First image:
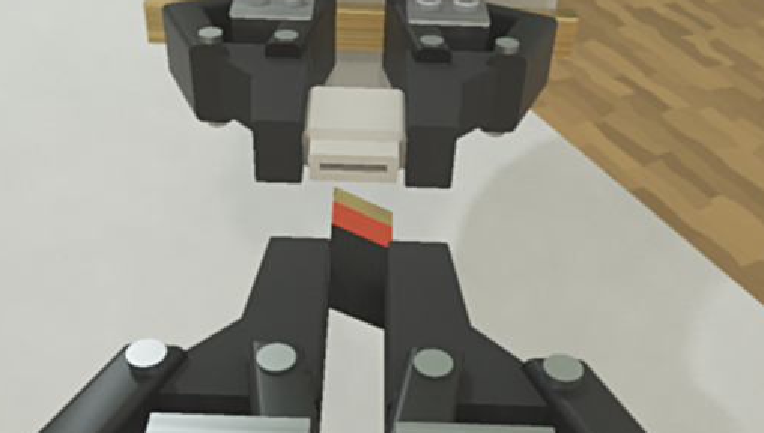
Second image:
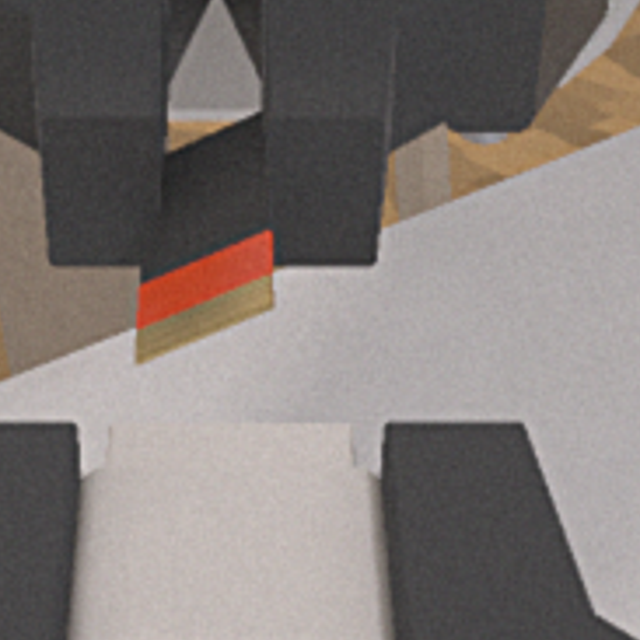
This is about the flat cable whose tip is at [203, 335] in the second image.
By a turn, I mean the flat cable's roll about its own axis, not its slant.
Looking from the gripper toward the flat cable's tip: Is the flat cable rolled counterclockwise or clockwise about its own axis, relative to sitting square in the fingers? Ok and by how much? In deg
clockwise, 26.2 deg
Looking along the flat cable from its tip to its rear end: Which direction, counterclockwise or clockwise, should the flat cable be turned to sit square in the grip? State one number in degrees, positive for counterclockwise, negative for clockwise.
-26.2
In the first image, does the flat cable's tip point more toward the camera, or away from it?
away
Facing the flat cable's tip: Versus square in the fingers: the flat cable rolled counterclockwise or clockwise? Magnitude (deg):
counterclockwise, 26.2 deg
